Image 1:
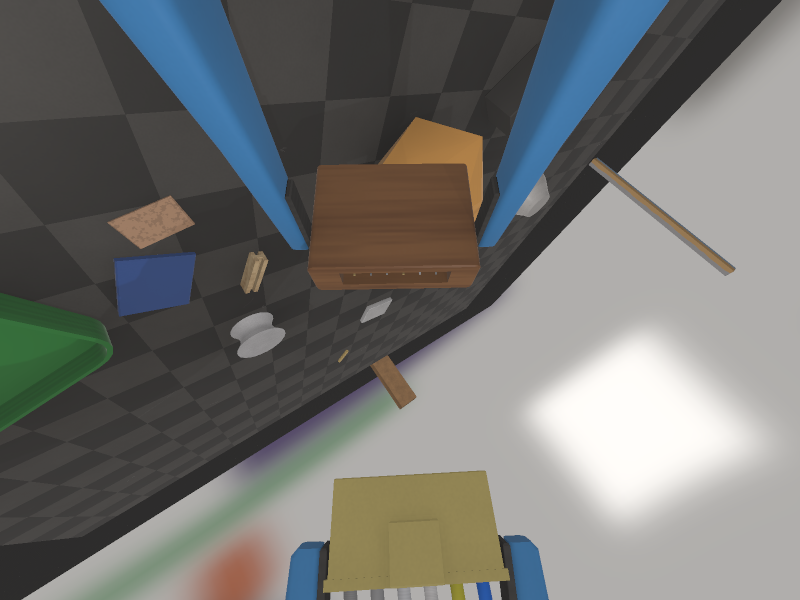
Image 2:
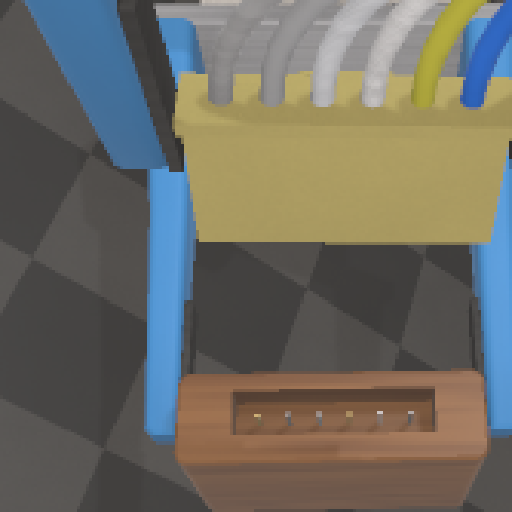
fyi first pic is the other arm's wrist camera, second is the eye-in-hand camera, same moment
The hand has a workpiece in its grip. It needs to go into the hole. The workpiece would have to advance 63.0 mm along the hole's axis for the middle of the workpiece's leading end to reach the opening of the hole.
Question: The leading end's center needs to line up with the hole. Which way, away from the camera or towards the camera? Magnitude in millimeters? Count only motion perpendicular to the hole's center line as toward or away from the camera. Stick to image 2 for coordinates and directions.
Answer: Towards, 8.0 mm
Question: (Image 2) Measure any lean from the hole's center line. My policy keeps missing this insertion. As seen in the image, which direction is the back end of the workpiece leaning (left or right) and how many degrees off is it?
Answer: Right, 1.9 degrees
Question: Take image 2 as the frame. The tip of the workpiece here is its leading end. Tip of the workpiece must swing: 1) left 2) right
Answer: 2
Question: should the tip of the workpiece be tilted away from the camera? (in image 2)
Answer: yes
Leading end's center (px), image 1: (410, 476)
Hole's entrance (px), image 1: (395, 278)
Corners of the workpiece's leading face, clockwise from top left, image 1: (334, 478), (485, 470), (479, 475), (339, 483)
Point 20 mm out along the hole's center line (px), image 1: (396, 330)
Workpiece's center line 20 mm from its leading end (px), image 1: (415, 575)
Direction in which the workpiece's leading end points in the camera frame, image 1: [-0.05, -0.80, 0.60]
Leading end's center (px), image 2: (345, 221)
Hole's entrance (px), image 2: (334, 411)
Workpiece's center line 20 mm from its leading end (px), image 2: (347, 109)
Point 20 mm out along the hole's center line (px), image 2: (331, 378)
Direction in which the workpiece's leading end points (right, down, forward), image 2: [-0.05, 0.60, 0.80]
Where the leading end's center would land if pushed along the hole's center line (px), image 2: (348, 371)
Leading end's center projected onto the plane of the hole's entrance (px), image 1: (403, 267)
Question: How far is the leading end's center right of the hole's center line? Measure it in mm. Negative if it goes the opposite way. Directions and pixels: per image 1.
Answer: 3.0
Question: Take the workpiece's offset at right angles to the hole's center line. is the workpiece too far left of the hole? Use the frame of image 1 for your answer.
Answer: no
